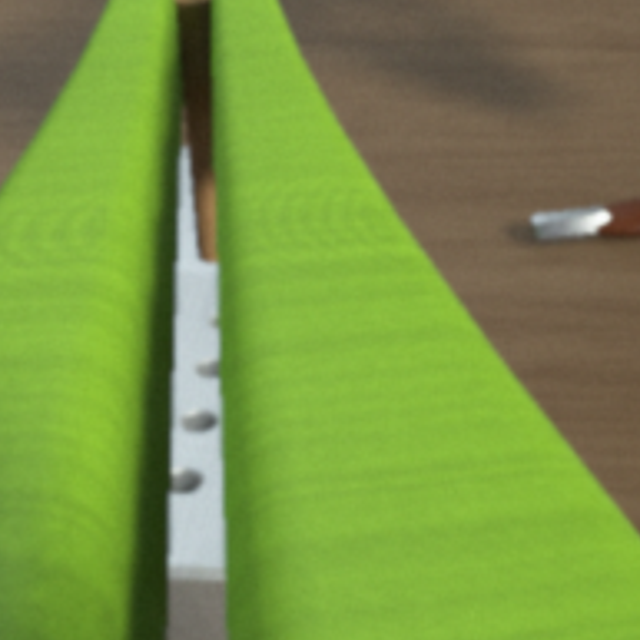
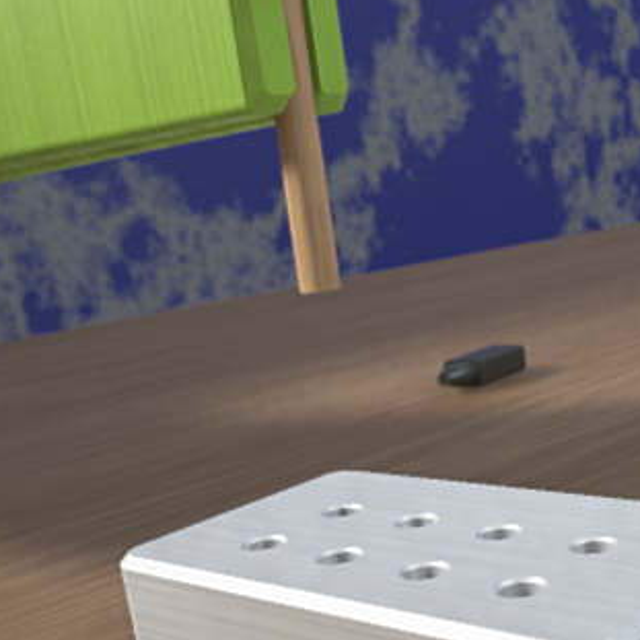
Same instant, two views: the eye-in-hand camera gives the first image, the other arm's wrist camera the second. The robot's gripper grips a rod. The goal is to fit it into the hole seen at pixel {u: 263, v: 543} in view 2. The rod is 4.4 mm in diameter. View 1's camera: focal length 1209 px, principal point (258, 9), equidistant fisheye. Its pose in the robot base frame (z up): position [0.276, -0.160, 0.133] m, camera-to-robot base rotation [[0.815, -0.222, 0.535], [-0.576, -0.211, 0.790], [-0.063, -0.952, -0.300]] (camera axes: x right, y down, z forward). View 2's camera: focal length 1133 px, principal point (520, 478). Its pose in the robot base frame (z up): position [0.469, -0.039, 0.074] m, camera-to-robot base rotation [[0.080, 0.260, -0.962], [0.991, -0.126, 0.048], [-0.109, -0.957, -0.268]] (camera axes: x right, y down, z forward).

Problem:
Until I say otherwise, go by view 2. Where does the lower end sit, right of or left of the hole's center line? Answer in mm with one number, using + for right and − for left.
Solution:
10.9
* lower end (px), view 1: (215, 254)
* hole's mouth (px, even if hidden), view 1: (284, 483)
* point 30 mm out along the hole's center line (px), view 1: (270, 276)
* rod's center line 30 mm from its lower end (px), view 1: (195, 11)
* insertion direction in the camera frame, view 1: [0.06, 0.95, 0.30]
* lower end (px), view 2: (320, 289)
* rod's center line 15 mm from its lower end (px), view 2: (300, 149)
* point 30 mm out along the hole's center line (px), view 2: (217, 285)
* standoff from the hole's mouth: 28.3 mm
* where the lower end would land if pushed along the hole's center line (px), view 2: (358, 530)
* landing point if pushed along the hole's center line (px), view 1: (233, 442)
